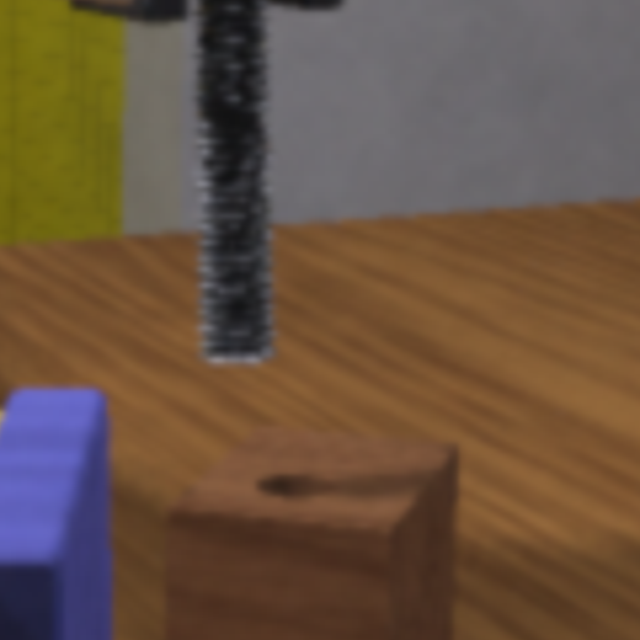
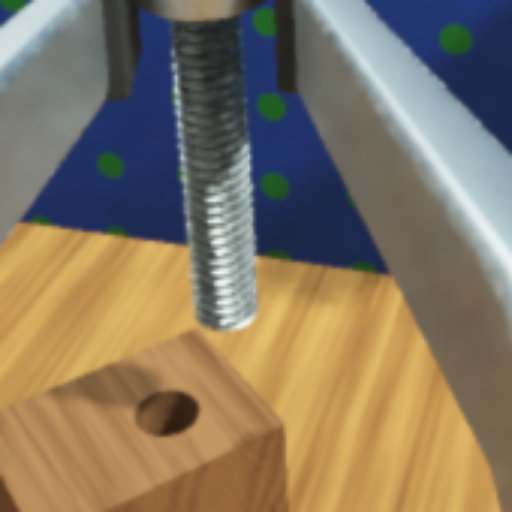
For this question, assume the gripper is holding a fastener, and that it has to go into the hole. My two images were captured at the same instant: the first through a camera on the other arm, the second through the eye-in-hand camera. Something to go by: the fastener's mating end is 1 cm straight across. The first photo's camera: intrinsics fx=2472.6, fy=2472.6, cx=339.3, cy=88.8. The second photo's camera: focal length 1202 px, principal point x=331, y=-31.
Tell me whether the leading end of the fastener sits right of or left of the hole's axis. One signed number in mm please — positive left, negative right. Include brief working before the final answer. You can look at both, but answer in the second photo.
Lower end at x=226, y=312, hole at x=167, y=412
Gap along the axis ≈ 18.7 mm
Pushed straight in, it lands at x=232, y=409
Its miss has a component of 65.6 px right
Scale that way ≈ 6.4 px/mm
Offset = 65.6 / 6.4 = 10.2 mm
So: -10.2
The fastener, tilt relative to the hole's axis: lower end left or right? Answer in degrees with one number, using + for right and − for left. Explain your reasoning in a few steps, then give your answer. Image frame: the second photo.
Lower end at x=226, y=312
50 mm back along its center line: x=205, y=17
If it were straight, that would be at x=206, y=11
The difference has a component of 1.2 px left
At about 7.38 px/mm, that's 1.2 / 7.38 = 0.2 mm
Its back end leans asin(0.2 / 50) = 0° that way
So: 0
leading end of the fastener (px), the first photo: x=237, y=357
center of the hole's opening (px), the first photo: x=295, y=486
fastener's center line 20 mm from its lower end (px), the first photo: x=234, y=200
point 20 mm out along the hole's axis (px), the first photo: x=297, y=335
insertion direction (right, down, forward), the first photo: [-0.02, 0.99, 0.14]
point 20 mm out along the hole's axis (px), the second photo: x=157, y=308
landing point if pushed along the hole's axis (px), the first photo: x=235, y=501
